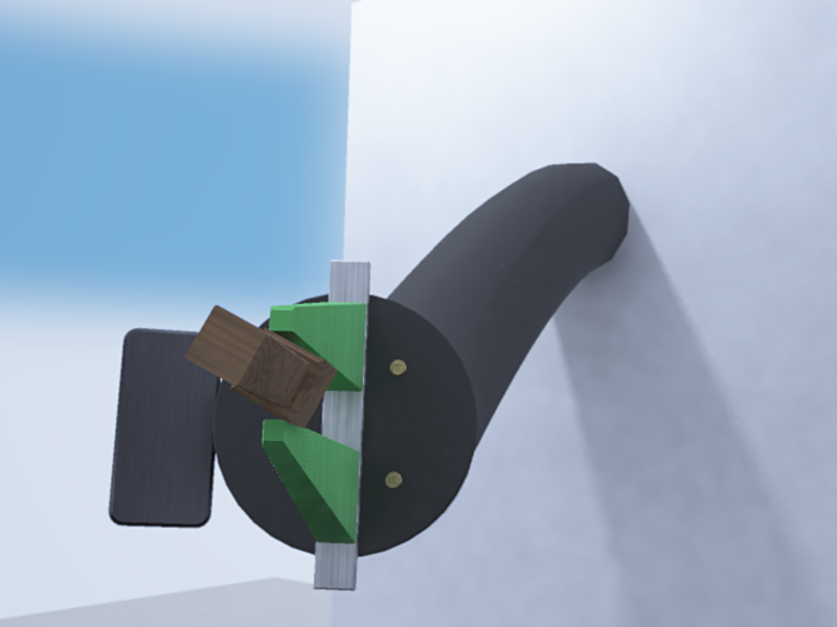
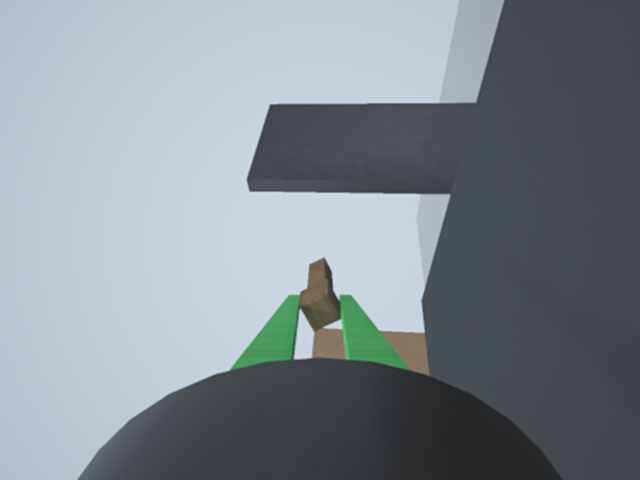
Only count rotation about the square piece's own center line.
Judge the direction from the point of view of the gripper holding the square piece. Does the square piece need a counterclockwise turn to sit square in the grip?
No
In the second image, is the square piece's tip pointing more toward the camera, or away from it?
Away
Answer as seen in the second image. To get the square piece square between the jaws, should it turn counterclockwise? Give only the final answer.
No
